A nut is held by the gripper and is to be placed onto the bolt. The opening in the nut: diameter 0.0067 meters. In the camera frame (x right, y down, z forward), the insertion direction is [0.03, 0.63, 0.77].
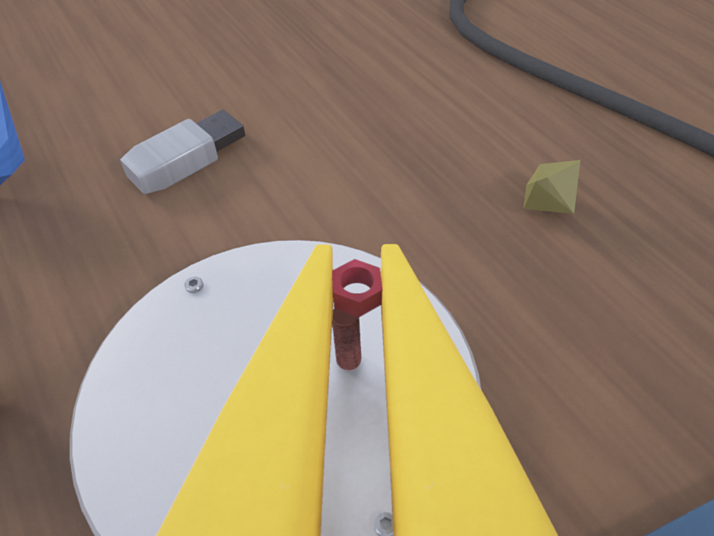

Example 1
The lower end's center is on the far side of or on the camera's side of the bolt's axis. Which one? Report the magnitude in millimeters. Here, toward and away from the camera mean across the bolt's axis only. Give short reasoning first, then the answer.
Lower end at (356, 296), bolt at (345, 313)
Gap along the axis ≈ 6.6 mm
Pushed straight on, it lands at (358, 315)
Its miss has a component of 2.0 px towards the camera
Scale that way ≈ 3.93 px/mm
Offset = 2.0 / 3.93 = 0.5 mm
Answer: 0.5 mm to the camera's side
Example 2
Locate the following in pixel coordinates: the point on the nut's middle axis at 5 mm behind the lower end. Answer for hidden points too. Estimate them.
(356, 280)
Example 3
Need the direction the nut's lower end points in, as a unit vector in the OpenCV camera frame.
[0.00, 0.65, 0.76]
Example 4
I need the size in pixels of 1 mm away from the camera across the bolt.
3.9
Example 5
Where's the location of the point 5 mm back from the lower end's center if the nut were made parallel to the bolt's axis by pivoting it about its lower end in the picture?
(356, 280)
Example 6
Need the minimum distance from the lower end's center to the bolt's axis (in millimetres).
2.7
